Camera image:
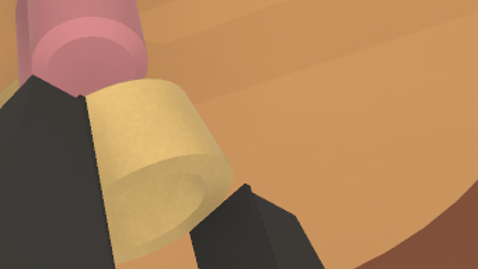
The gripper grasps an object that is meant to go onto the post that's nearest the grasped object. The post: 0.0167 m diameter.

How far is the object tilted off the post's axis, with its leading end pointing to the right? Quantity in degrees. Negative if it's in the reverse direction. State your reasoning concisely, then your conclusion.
Leading end at [104, 136]
10 mm back along its center line: [137, 196]
If it were straight, that would be at [111, 186]
The difference has a component of 24.6 px to the right
At about 7.67 px/mm, that's 24.6 / 7.67 = 3.2 mm
Its tail end leans asin(3.2 / 10) = 19° that way, so its leading end points to the left
Final answer: -19
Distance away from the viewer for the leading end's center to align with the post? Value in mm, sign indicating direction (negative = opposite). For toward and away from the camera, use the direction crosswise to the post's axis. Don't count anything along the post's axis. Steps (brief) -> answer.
Leading end at [104, 136], post at [90, 72]
Gap along the axis ≈ 9.0 mm
Pushed straight on, it lands at [98, 96]
Its miss has a component of 24.4 px away from the viewer
Scale that way ≈ 5.53 px/mm
Offset = 24.4 / 5.53 = 4.4 mm
Final answer: -4.4
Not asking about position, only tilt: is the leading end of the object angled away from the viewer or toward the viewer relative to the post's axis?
toward
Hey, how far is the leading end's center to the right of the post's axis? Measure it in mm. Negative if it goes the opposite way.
0.6
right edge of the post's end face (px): [135, 67]
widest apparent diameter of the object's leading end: 182 px
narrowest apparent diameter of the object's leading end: 87 px
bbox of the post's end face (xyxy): [46, 36, 135, 107]
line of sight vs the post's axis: 37°
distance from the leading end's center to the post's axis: 4.5 mm
